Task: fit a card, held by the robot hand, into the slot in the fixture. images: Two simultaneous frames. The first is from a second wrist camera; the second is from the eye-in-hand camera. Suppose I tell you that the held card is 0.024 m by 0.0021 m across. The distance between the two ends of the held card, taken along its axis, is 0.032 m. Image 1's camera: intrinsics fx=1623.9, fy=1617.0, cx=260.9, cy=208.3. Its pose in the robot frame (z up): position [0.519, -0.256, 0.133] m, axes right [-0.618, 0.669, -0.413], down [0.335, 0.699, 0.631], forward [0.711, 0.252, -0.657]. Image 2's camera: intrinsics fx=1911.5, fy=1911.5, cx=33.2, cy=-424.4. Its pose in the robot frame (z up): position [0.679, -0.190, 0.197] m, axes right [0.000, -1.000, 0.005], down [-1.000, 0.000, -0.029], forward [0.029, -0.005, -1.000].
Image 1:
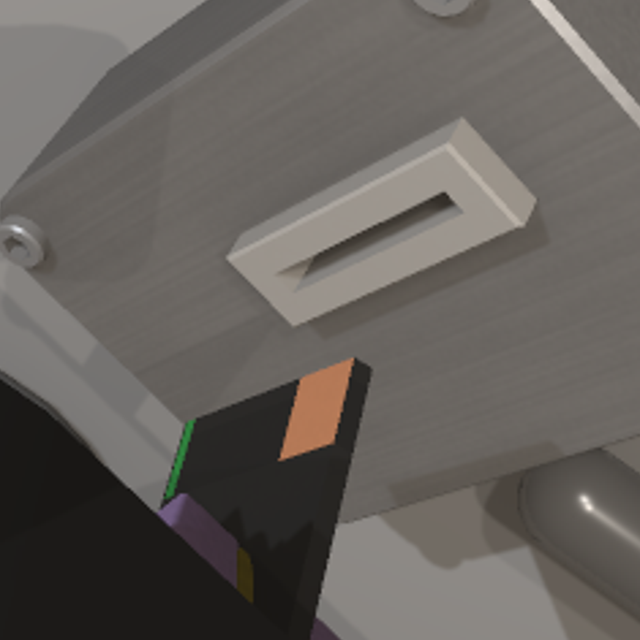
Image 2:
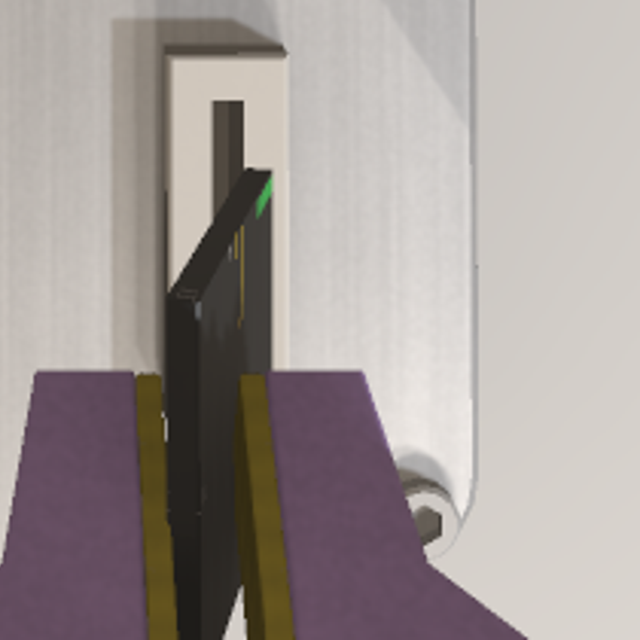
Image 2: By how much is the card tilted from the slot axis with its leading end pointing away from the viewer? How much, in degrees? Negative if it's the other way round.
6
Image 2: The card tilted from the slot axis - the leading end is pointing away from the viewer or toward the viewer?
Away
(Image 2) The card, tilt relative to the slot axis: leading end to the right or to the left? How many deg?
Right, 14 deg
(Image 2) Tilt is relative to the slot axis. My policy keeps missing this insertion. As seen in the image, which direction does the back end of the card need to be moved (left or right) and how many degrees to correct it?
Right, 14 degrees
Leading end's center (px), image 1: x=274, y=395
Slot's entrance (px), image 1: x=364, y=245
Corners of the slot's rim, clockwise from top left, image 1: x=274, y=274, x=444, y=191, x=464, y=212, x=292, y=293
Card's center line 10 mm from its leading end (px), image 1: x=246, y=497
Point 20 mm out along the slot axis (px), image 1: x=279, y=391
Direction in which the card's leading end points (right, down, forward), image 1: [0.24, -0.80, 0.55]
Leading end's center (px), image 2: x=259, y=327
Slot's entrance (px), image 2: x=228, y=242
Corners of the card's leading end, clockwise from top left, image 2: x=245, y=167, x=272, y=169, x=273, y=488, x=246, y=485
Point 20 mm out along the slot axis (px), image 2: x=256, y=326
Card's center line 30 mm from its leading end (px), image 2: x=188, y=488
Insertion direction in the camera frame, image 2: [0.00, 0.03, 1.00]
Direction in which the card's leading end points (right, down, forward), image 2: [0.26, 0.05, 0.96]
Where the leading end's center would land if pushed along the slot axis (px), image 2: x=230, y=241
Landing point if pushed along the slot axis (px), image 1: x=361, y=244
